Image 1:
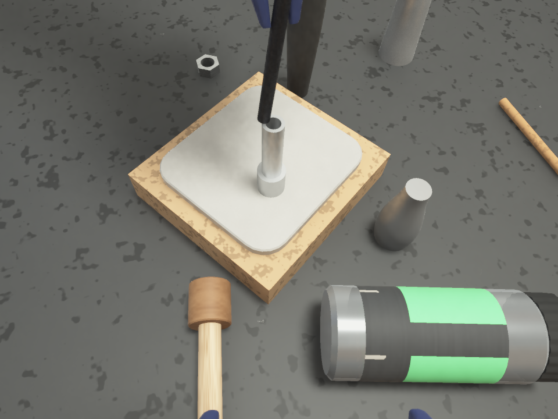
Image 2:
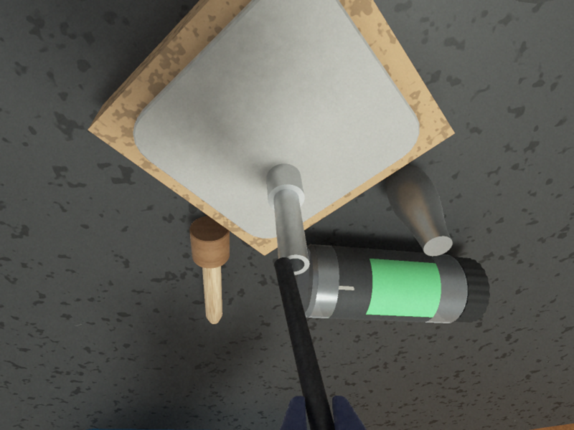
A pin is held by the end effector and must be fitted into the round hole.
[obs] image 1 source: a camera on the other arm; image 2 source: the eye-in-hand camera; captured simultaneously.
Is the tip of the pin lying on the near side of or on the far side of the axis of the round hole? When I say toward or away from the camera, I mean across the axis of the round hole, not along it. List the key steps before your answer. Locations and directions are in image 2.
Image 2: leading end at [282, 262], round hole at [294, 265]
Image 1: leading end at [263, 119], round hole at [273, 123]
Let g be the gap along the axis, d the offset away from image 2's camera, and s the offset to the right in image 2
s ≈ -3.3 mm
In image 2 it looks -1.2 mm out along the axis: 0.76 g + 0.65 d + 0.01 s = -1.2
In image 1 it looks 1.2 mm out along the axis: 0.67 g - 0.72 d + 0.2 s = 1.2
Solving: g = 0.4 mm, d = -2.2 mm
Answer: Near side
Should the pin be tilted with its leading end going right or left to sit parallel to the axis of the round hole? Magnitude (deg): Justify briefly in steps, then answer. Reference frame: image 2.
Leading end at [282, 262]
30 mm back along its center line: [305, 358]
If it were straight, that would be at [291, 361]
The difference has a component of 14.3 px right
At about 4.35 px/mm, that's 14.3 / 4.35 = 3.3 mm
Its tail end leans asin(3.3 / 30) = 6° that way, so its leading end points left
Answer: Right, 6°
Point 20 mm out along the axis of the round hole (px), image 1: [275, 83]
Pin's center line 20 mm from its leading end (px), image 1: [270, 78]
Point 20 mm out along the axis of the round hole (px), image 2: [301, 325]
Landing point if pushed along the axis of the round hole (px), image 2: [282, 261]
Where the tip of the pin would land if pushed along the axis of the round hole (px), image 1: [263, 120]
